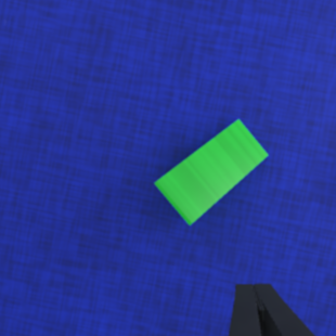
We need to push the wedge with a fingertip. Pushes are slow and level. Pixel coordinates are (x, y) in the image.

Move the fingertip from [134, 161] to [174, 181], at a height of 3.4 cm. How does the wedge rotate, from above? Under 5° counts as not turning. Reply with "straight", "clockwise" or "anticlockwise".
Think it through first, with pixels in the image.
In the image, it goes mostly right.
The center of mass is at [204, 178].
The push's line passes below the center of mass.
Pushing right, below the center of mass, turns it counterclockwise.
Answer: anticlockwise
